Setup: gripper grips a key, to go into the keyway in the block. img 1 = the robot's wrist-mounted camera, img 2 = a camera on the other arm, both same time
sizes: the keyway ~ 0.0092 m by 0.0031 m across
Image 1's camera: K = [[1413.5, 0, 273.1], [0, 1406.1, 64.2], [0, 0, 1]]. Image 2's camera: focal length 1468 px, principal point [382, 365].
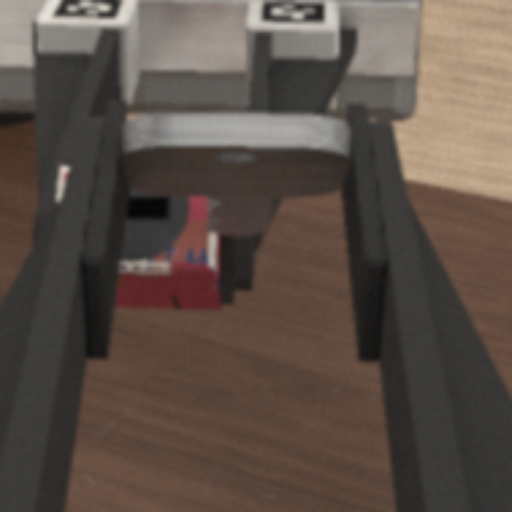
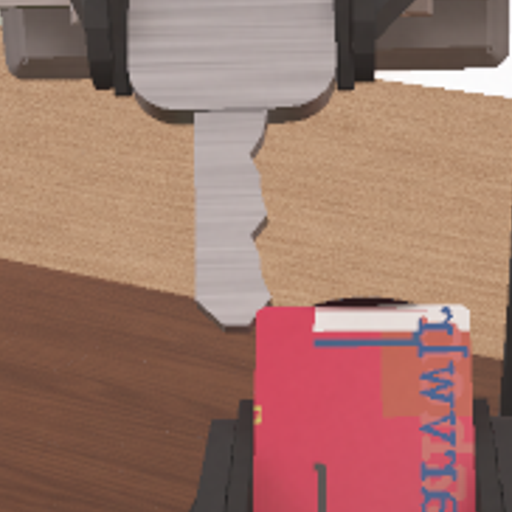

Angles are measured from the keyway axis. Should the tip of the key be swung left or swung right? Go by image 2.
It should be swung left.

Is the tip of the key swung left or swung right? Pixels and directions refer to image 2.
It's swung right.

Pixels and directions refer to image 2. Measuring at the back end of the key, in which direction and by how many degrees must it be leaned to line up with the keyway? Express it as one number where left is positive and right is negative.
-2°

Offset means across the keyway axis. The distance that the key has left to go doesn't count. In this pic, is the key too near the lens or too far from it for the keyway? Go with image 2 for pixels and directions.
Too far

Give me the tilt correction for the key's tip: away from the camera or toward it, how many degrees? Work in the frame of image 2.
Away from the camera, 3°

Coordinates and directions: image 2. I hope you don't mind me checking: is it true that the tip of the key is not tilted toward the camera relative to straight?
No

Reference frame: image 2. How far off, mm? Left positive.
13.1 mm
